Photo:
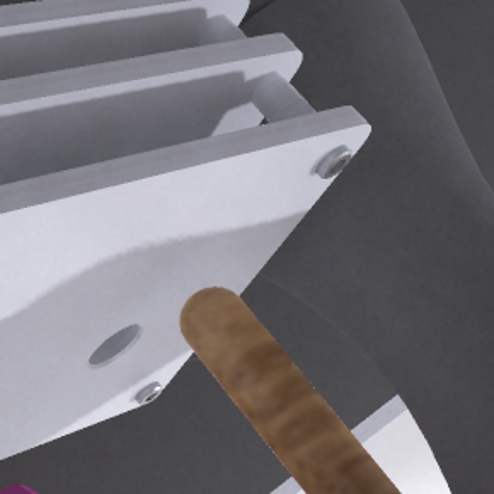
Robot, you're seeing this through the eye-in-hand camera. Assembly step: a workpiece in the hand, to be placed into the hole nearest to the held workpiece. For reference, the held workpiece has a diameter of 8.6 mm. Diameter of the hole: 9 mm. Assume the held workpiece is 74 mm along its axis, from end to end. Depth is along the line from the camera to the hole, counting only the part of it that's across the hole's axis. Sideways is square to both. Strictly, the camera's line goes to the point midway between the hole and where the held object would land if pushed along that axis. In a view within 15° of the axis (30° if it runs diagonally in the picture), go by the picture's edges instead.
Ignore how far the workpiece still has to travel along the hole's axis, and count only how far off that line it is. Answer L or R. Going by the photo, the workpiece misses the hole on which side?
R
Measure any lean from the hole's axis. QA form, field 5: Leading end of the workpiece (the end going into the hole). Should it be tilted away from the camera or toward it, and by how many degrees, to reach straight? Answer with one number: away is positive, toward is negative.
-2.3°
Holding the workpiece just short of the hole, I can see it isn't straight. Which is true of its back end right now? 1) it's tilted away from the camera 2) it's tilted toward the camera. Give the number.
2
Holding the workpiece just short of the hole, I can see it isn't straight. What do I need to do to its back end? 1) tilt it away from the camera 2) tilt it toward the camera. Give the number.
1
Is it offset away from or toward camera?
Toward
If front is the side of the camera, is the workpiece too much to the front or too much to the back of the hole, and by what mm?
Too much to the front, 12.2 mm.
